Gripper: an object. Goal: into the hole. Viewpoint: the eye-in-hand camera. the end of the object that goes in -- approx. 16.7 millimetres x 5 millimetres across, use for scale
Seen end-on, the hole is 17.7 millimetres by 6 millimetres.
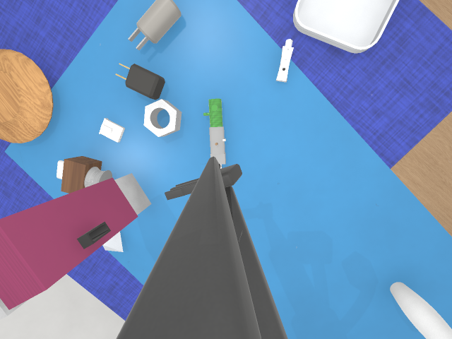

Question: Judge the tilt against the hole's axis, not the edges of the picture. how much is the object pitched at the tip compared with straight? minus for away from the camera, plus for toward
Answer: -12°
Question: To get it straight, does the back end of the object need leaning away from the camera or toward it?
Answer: Away from the camera
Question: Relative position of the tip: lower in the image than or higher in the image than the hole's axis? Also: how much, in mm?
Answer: lower, 1.0 mm
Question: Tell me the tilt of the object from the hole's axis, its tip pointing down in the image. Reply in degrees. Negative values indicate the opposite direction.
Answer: -11
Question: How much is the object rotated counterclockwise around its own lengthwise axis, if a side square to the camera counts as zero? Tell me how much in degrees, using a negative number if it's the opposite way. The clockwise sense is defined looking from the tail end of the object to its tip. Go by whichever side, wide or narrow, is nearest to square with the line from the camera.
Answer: +11
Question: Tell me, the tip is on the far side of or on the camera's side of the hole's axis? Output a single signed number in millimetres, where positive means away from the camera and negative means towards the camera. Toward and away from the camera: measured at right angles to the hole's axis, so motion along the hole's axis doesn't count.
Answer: -6.0
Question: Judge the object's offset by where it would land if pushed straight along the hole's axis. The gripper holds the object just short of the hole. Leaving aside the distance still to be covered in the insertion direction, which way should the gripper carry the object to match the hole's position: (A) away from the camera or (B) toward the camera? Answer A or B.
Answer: A
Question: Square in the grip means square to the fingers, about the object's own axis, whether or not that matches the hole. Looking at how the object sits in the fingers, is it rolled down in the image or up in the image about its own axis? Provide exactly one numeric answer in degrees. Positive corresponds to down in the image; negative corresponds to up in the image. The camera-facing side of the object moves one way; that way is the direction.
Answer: -17
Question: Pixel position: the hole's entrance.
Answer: (99,232)
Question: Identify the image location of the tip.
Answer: (172,192)
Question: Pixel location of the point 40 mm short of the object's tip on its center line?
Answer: (228,175)
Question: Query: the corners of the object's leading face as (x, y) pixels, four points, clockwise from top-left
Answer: (164,192), (176,184), (179,191), (167,200)
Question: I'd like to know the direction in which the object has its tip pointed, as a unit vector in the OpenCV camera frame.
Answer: [-0.89, 0.27, 0.37]
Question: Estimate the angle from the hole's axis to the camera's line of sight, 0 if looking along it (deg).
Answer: 48°
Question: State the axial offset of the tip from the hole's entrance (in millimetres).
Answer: 66.4 mm
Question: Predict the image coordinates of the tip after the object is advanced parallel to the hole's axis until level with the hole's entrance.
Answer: (94,236)
